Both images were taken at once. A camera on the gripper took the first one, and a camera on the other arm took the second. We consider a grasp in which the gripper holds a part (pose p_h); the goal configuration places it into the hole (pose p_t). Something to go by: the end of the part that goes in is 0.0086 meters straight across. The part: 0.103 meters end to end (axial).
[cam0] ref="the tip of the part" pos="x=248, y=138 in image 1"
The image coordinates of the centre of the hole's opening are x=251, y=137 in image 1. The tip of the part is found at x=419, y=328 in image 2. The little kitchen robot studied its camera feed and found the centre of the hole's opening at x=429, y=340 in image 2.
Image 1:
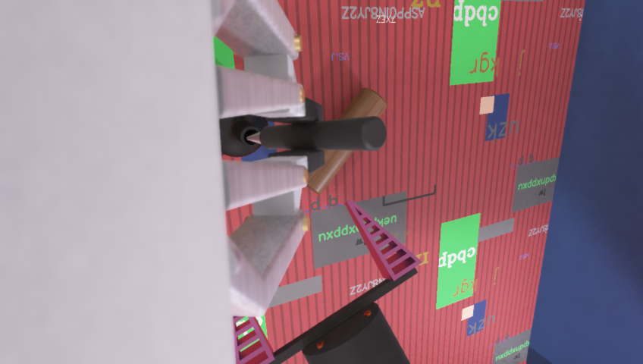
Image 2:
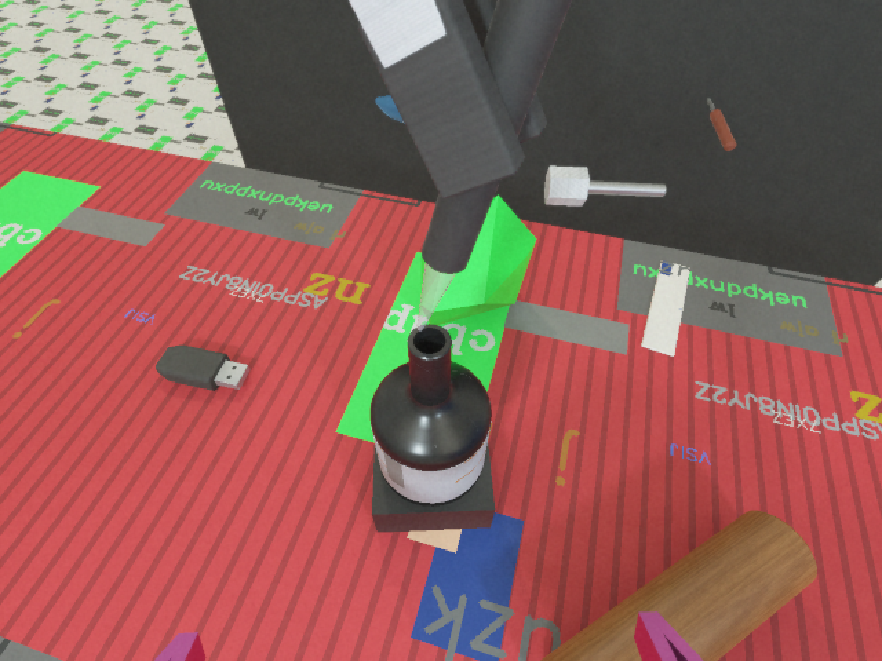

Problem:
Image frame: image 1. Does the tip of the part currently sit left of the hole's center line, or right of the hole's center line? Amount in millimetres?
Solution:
left, 2.9 mm
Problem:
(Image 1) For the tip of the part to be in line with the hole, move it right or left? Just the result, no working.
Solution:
right
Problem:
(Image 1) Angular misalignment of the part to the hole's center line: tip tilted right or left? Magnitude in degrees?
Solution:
left, 12°
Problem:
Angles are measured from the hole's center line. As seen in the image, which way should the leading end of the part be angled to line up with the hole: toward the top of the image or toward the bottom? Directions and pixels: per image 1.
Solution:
top
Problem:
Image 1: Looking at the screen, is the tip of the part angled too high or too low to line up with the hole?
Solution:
Too low
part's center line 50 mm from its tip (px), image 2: x=474, y=171
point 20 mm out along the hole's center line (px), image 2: x=428, y=293
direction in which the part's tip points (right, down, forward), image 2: [-0.26, 0.66, 0.71]
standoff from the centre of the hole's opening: 3.9 mm
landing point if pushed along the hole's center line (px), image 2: x=420, y=337
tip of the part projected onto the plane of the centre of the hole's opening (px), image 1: x=246, y=137
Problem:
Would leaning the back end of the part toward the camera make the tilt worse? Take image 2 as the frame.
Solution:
No
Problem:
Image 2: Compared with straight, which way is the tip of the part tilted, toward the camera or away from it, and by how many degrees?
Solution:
Toward the camera, 5°
